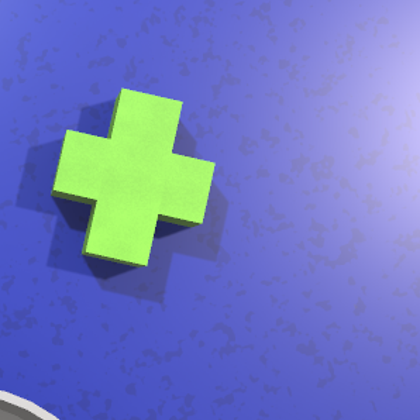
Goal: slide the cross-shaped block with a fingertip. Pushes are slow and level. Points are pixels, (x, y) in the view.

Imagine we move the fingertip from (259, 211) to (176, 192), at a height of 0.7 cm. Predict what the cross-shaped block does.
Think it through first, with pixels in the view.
In the view, it goes mostly left.
The center of mass is at (130, 179).
The push's line passes through the center of mass.
Pushing left, through the center of mass, slides it with almost no turn.
Answer: It slides along with almost no turn.
